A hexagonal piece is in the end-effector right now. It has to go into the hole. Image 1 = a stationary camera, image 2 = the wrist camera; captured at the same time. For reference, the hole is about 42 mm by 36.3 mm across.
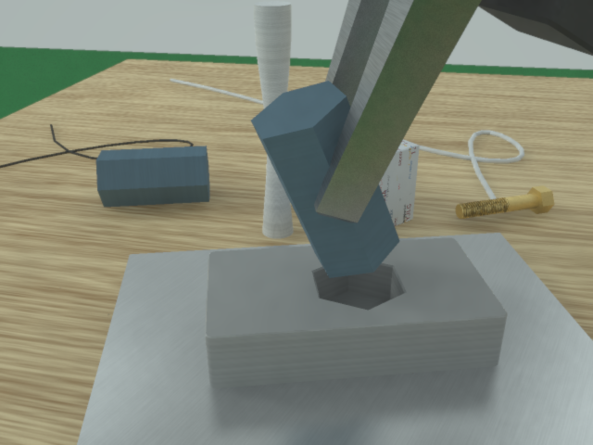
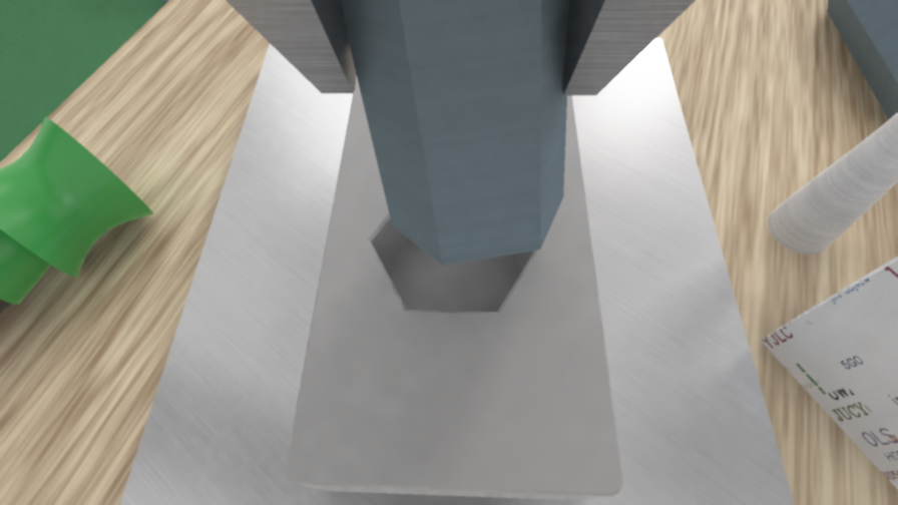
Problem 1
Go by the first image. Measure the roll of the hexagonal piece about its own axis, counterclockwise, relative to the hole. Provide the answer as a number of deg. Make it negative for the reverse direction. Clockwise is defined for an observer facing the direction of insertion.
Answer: 10
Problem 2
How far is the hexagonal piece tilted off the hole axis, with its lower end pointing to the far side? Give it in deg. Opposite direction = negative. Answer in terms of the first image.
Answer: 12
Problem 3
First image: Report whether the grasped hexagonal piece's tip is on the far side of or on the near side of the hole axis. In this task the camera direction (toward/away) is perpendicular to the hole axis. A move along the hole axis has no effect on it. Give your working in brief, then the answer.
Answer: The first image: lower end at (356, 247), hole at (357, 281)
The second image: lower end at (477, 210), hole at (453, 242)
Let g be the gap along the axis, d the offset away from the first image's camera, and s the offset to the right in the first image
s ≈ -1.2 mm
In the first image it looks 14.5 mm out along the axis: 0.84 g + 0.54 d = 14.5
In the second image it looks 5.4 mm across the axis (right is positive): 0.97 d - 0.25 s = 5.4
Solving: g = 13.9 mm, d = 5.3 mm
So: Far side
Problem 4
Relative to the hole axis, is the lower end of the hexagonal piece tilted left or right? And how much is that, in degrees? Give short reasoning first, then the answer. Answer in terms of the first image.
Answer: Lower end at (356, 247)
50 mm back along its center line: (316, 154)
If it were straight, that would be at (361, 138)
The difference has a component of 43.0 px left
At about 2.54 px/mm, that's 43.0 / 2.54 = 16.9 mm
Its top leans asin(16.9 / 50) = 20° that way, so its lower end points right
So: 20° right
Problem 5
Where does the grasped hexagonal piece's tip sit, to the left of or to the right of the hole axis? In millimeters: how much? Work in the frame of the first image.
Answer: 1.2 mm left
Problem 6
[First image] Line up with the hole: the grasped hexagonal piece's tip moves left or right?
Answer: Right
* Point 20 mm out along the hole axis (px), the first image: (359, 241)
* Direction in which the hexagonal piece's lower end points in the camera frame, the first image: [0.36, 0.75, 0.56]
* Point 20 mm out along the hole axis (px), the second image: (453, 194)
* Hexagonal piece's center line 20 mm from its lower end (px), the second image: (469, 127)
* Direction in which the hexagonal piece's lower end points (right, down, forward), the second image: [0.12, 0.78, 0.62]
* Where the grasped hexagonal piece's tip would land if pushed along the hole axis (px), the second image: (475, 242)
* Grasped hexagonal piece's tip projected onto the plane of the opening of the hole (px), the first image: (355, 274)
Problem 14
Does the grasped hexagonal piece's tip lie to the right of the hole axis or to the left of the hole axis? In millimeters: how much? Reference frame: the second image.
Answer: 5.4 mm right
